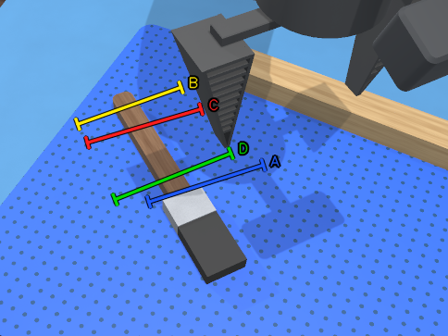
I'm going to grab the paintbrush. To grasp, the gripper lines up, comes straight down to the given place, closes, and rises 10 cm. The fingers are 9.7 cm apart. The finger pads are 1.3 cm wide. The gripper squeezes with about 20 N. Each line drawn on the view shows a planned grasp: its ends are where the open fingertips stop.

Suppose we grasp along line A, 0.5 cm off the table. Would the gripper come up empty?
No.
